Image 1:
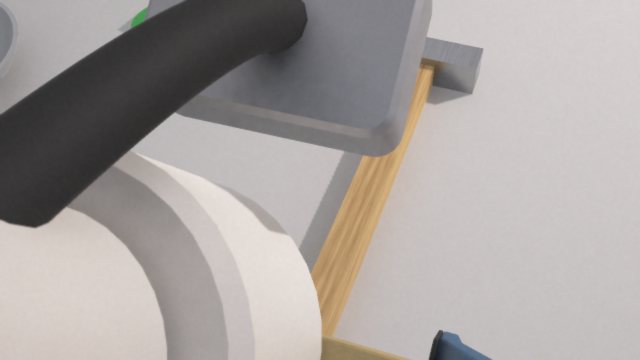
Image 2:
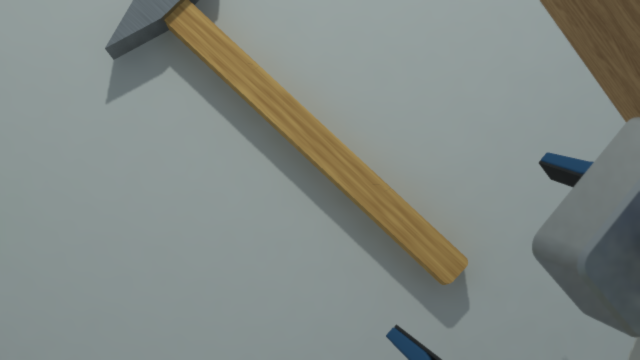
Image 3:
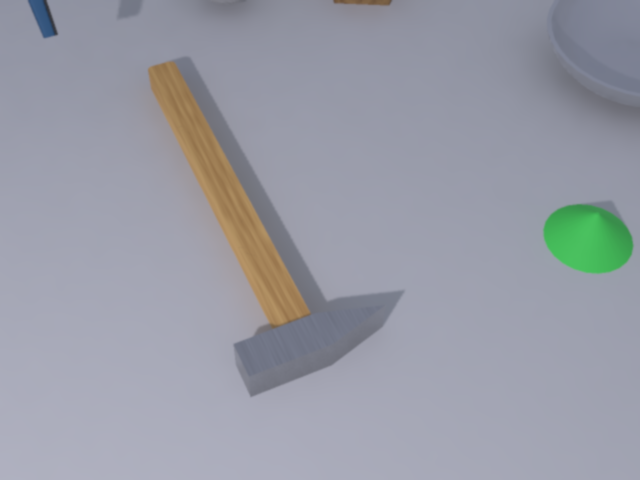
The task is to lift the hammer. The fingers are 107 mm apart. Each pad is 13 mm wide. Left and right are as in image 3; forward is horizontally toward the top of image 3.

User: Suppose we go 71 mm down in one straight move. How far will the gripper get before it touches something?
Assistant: About 61 mm
